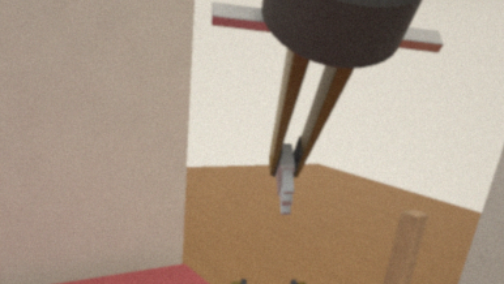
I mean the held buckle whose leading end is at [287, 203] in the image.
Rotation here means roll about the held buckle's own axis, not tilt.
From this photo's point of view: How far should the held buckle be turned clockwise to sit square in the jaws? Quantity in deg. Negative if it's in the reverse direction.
8

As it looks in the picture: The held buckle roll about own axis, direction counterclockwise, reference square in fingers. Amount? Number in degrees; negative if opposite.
8
